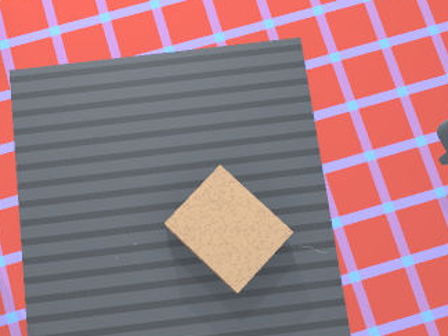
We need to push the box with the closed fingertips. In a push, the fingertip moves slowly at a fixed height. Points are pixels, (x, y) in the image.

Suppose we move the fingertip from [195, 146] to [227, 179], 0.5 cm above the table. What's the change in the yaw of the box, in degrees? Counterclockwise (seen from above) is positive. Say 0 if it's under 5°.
-11
